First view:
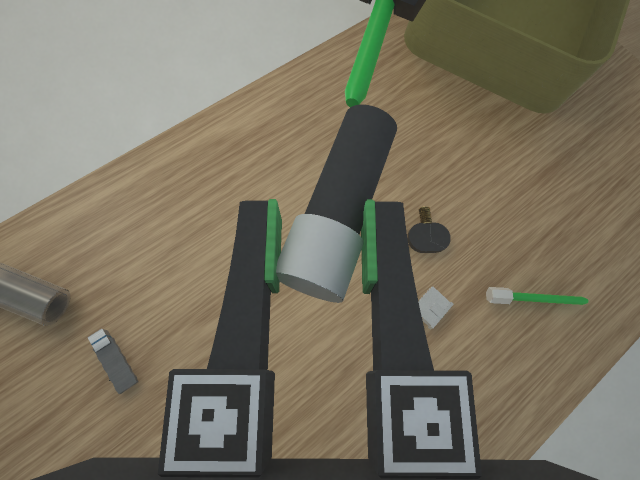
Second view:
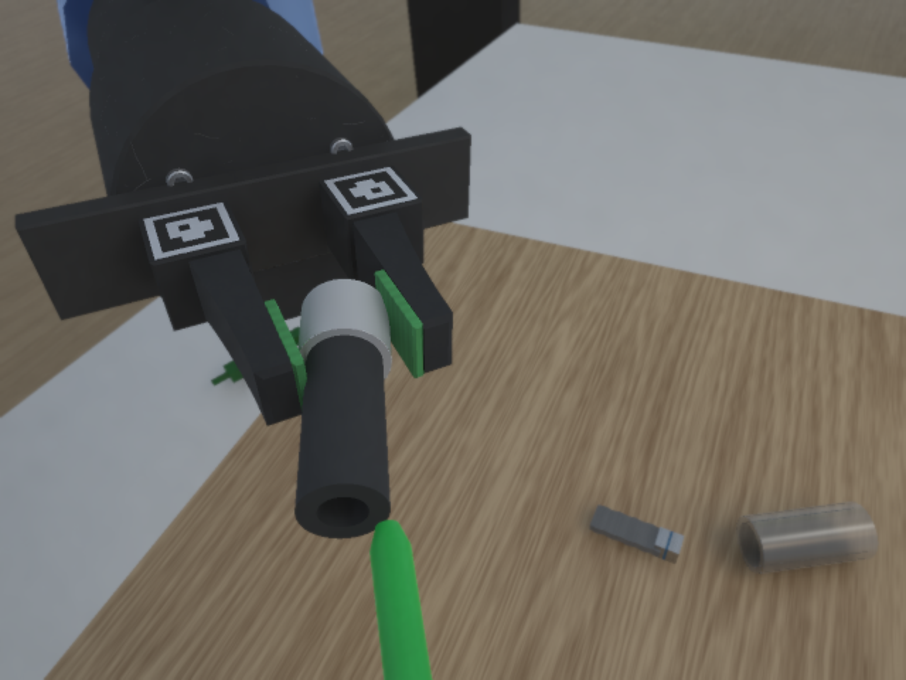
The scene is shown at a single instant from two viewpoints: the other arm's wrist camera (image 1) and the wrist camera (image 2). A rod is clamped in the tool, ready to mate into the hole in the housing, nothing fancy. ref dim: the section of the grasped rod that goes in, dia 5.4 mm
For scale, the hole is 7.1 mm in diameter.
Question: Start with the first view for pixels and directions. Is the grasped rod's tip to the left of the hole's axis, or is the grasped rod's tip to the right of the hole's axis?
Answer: left

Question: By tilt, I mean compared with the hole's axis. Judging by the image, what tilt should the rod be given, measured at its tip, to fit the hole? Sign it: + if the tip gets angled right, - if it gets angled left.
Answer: -3°

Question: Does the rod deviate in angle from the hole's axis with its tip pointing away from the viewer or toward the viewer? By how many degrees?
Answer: 8 deg toward

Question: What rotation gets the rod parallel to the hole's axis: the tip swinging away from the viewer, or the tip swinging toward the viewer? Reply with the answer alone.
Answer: away
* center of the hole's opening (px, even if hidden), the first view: [371, 122]
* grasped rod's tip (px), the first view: [352, 103]
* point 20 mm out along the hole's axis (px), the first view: [395, 58]
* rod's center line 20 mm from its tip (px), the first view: [370, 47]
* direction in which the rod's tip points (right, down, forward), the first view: [-0.27, 0.86, -0.43]
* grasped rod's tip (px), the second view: [387, 525]
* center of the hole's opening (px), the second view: [343, 512]
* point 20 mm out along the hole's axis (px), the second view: [341, 663]
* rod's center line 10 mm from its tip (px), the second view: [397, 600]
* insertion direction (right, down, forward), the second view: [-0.11, -0.66, 0.74]
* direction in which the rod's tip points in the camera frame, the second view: [-0.19, -0.74, 0.64]
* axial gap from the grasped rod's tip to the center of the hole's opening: 3.1 mm
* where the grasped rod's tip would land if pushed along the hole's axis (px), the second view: [386, 505]
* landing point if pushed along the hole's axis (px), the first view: [348, 113]

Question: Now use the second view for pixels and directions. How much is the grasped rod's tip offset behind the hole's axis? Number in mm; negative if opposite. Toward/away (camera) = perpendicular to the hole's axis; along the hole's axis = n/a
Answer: -1.1
